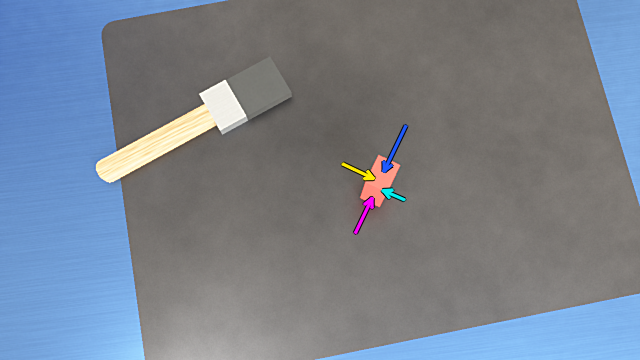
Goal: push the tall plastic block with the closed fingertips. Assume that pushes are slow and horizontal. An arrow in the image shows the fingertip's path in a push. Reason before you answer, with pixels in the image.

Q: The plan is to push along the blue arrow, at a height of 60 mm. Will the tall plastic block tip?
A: Center of mass: [379, 182]
Path: [405, 126] to [384, 170]
The push is 60 mm up, and the edge of the base is 12 mm past the center of mass.
Tipping takes table friction over about 0.2, and most tables have more.
Answer: Yes.
